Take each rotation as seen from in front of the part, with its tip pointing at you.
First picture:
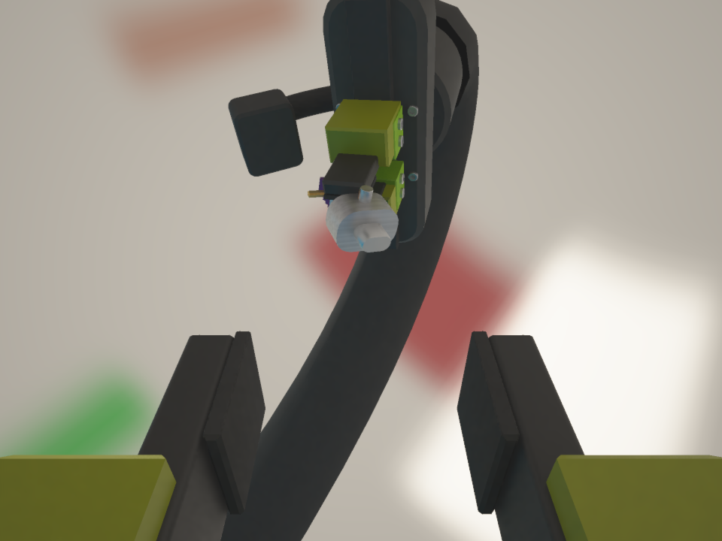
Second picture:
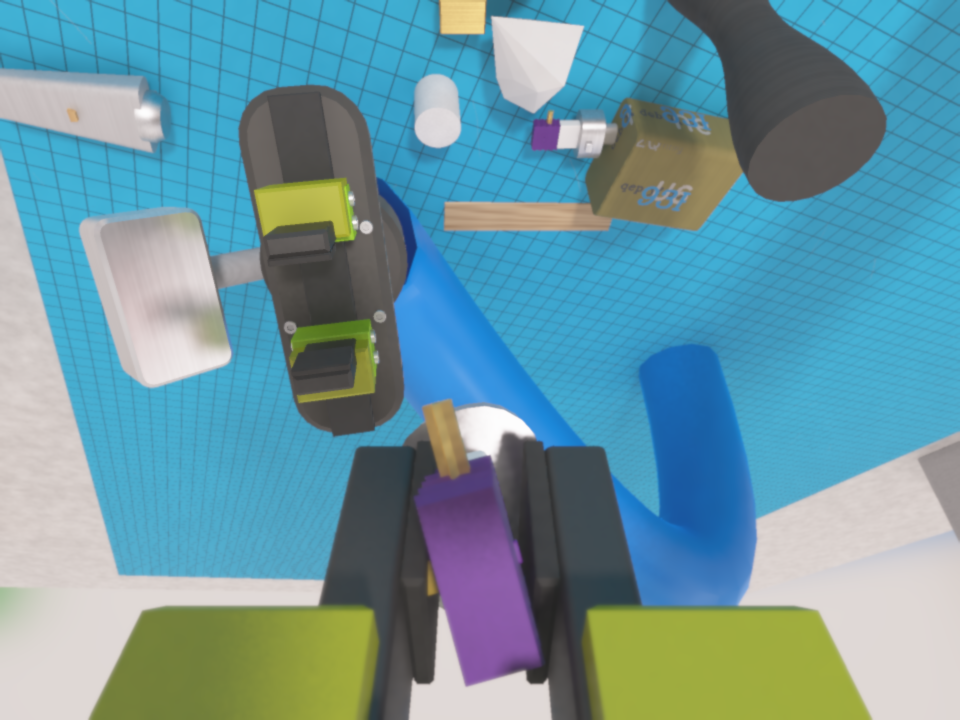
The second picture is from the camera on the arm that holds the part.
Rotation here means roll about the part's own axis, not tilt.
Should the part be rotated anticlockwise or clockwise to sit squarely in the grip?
anticlockwise
